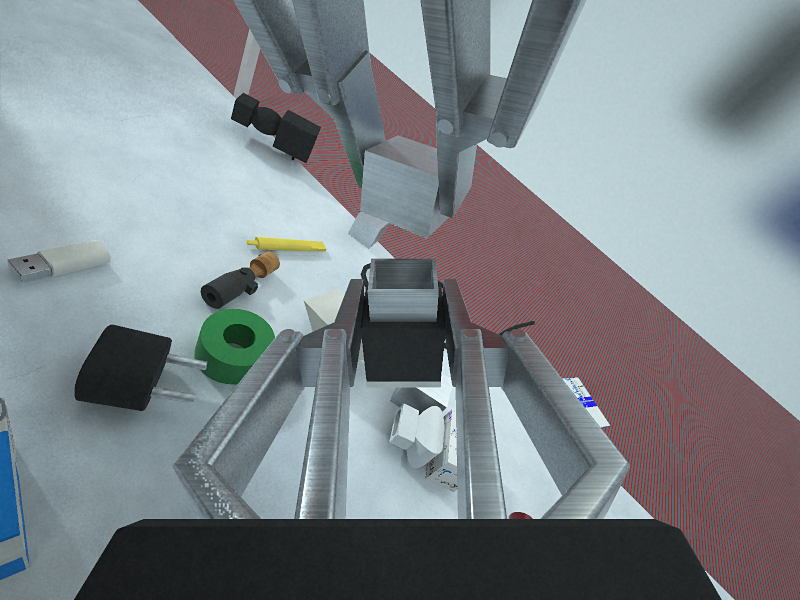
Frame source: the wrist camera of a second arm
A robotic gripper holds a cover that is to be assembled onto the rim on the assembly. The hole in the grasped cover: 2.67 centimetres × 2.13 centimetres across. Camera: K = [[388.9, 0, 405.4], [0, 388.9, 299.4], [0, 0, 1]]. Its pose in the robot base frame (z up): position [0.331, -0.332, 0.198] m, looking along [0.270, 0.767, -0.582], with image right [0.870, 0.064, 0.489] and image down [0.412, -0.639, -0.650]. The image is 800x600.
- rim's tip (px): (403, 274)
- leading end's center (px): (407, 213)
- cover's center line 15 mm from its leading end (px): (413, 178)
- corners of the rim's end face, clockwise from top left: (371, 258), (435, 258), (438, 291), (367, 291)
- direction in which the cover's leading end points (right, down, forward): [-0.15, 0.75, 0.64]
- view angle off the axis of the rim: 52°
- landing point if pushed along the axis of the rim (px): (407, 239)
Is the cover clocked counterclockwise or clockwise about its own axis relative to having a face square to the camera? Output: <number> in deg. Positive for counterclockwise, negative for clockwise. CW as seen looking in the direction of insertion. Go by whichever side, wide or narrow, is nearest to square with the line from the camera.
-23
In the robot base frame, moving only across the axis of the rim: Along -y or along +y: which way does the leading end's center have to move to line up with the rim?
-y
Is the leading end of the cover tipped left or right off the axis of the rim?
left
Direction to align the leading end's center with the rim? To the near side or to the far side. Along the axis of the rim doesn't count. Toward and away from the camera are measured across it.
near side
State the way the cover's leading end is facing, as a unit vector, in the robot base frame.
[0.35, 0.00, -0.93]
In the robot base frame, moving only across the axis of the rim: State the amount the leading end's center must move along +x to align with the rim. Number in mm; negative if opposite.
0
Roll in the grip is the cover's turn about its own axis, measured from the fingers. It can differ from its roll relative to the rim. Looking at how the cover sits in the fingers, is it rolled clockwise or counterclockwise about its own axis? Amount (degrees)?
0°
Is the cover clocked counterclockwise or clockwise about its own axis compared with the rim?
clockwise
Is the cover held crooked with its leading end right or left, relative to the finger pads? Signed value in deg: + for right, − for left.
-3
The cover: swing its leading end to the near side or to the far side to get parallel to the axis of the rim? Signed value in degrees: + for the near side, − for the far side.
-1
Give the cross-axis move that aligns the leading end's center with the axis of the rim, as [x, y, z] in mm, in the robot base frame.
[0.3, -23.9, -0.7]
